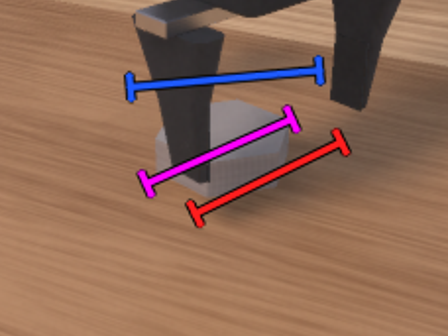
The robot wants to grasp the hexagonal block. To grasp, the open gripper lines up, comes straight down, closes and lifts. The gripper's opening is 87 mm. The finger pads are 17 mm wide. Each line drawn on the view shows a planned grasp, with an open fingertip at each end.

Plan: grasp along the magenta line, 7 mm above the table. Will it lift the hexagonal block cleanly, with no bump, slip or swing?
Yes
